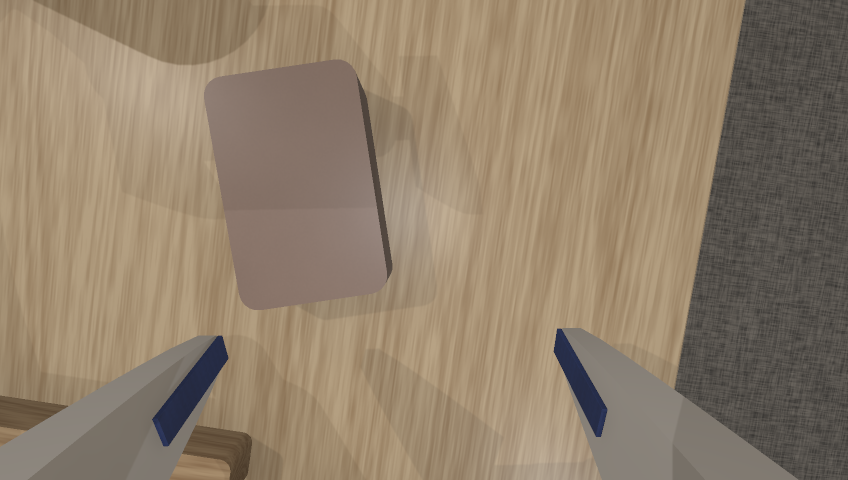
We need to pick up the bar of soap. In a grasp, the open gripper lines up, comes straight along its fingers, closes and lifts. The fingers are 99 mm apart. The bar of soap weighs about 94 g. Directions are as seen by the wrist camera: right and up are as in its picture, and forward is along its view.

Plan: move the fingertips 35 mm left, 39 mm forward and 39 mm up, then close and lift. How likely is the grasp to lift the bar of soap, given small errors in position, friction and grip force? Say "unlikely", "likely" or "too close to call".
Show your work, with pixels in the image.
Open fingertips: (189, 223) and (434, 219)
Their height above the table: 10 mm
Way in: clear.
The fingers overlap it by 17 mm from their tips.
Width at the pads: 56 mm
Once gripped, the pads press on it about 5° from head-on.
Weight: about 94 g
Center of mass: (307, 189)
The pads can hold that.
Answer: likely

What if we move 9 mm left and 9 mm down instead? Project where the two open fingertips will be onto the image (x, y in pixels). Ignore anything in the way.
(194, 377) and (523, 370)

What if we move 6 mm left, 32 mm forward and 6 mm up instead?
(255, 308) and (510, 303)
